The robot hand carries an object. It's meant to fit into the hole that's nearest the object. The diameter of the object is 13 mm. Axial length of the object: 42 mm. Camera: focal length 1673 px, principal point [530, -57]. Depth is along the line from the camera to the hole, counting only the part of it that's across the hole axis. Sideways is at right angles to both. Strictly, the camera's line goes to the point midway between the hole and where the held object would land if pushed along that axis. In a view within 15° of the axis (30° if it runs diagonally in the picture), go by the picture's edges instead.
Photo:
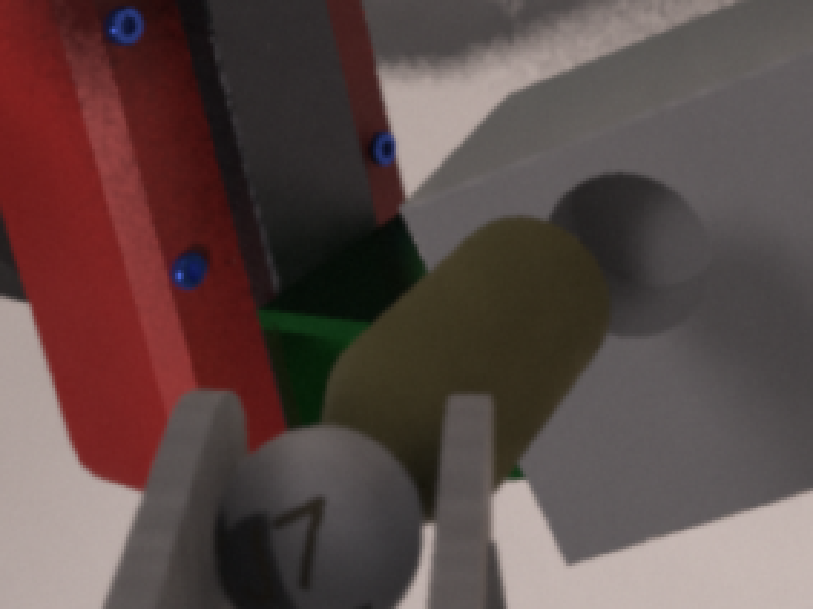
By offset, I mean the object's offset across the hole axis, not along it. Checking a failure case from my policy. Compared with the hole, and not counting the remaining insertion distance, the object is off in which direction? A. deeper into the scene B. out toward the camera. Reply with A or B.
B
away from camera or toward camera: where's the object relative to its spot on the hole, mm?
toward camera, 3 mm
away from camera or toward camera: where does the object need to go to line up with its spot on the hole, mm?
away from camera, 3 mm
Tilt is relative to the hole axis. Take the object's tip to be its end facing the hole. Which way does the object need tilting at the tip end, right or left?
Left
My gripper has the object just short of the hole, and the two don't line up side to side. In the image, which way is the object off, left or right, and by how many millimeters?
Left, 5 mm
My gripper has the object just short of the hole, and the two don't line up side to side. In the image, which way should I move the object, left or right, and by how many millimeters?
Right, 5 mm
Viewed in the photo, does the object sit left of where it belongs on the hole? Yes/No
Yes
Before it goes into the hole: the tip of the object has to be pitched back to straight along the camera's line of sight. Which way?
Away from the lens
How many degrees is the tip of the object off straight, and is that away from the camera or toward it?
2°, toward the camera
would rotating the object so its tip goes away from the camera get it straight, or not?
yes
